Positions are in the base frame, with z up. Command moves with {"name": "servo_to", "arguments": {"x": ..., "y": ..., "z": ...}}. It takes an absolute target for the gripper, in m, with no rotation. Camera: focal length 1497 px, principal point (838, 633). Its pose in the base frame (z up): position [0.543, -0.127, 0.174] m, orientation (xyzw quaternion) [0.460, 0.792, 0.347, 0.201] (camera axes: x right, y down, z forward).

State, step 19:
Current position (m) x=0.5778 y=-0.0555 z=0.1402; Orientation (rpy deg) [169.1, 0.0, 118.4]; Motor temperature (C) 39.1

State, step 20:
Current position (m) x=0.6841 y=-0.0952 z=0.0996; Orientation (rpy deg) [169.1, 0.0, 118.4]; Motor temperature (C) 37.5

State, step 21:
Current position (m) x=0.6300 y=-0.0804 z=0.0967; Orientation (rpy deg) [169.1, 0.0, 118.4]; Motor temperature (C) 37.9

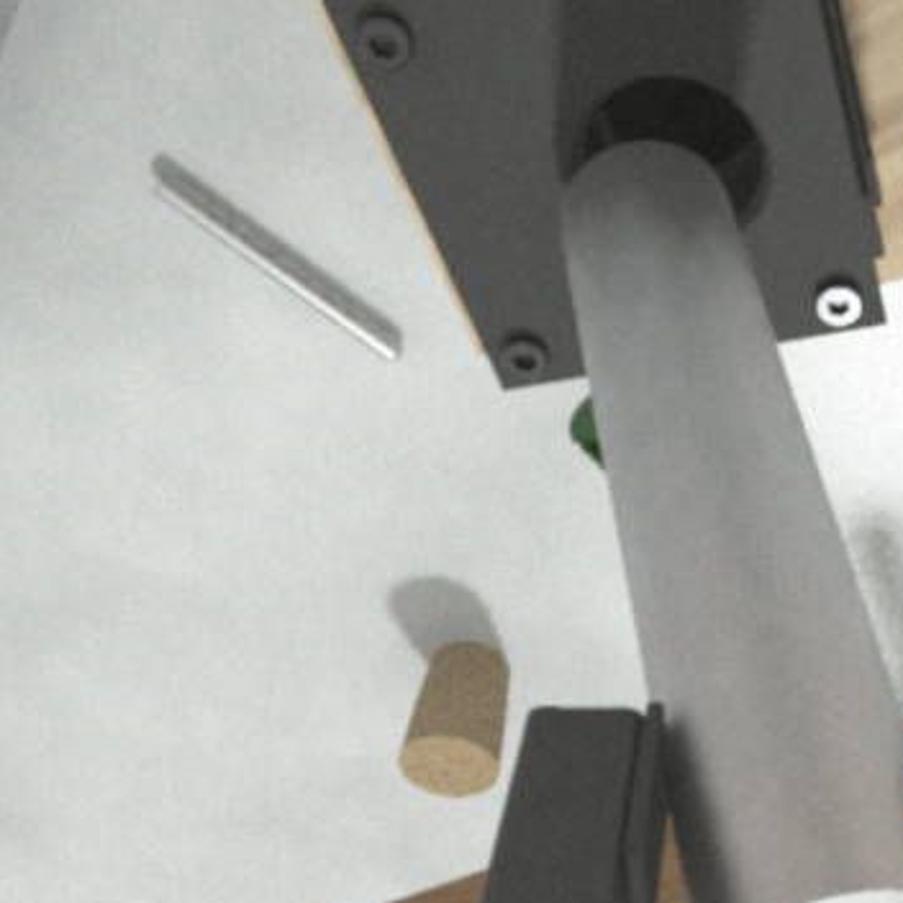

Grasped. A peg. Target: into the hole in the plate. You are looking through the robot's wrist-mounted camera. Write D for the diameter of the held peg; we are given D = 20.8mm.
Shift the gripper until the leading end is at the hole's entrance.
{"name": "servo_to", "arguments": {"x": 0.6247, "y": -0.0797, "z": 0.0917}}

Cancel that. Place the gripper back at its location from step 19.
{"name": "servo_to", "arguments": {"x": 0.5778, "y": -0.0555, "z": 0.1402}}

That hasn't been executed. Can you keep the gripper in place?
{"name": "servo_to", "arguments": {"x": 0.6300, "y": -0.0804, "z": 0.0967}}
